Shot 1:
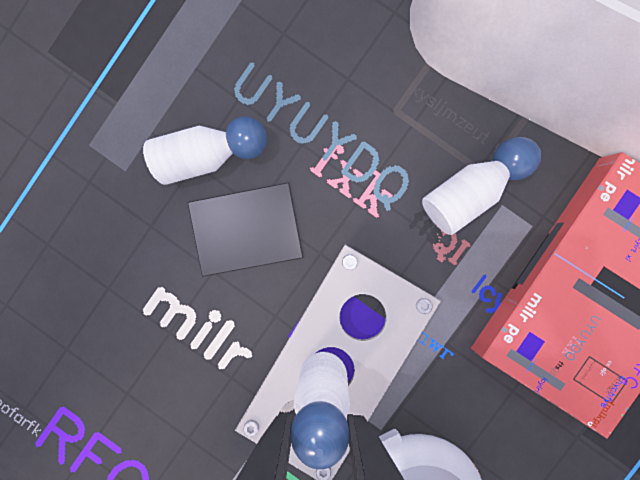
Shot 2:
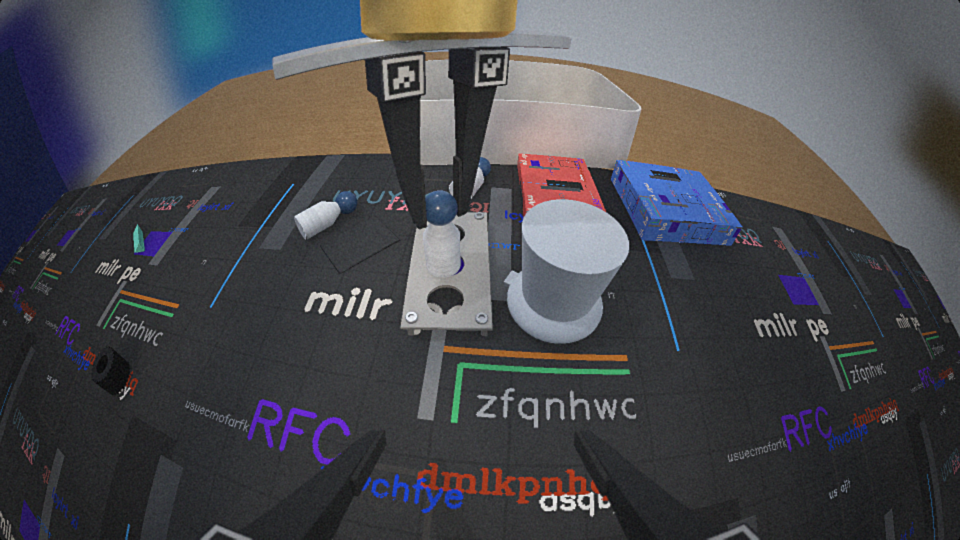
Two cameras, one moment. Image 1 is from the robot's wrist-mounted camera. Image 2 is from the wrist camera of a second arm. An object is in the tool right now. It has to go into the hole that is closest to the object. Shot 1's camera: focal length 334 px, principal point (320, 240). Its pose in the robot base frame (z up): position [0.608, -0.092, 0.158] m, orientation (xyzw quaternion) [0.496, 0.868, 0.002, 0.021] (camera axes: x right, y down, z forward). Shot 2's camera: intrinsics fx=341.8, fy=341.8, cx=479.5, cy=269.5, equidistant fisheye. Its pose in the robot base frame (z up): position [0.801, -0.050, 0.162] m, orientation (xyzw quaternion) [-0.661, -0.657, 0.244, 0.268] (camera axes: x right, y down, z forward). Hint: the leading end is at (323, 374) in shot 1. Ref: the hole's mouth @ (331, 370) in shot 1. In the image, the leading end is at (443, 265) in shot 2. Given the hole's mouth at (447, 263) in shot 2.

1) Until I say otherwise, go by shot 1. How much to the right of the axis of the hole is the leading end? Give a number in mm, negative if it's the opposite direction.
-3
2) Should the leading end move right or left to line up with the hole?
right
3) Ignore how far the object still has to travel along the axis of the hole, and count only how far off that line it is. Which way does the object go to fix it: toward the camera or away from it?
Toward the camera, 2 mm.
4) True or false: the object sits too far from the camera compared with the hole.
True
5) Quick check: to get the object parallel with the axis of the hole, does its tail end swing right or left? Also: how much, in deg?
0 degrees
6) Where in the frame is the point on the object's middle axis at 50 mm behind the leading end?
(319, 450)
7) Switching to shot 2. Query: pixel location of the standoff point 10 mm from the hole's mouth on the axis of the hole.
(446, 251)
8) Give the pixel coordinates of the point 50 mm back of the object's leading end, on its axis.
(439, 195)
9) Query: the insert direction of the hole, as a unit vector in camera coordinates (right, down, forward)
[-0.03, 0.68, 0.74]
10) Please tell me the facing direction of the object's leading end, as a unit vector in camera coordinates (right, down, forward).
[-0.03, 0.68, 0.74]
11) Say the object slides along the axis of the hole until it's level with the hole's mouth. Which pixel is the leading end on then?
(443, 267)
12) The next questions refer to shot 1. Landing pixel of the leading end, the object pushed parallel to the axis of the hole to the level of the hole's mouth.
(323, 373)
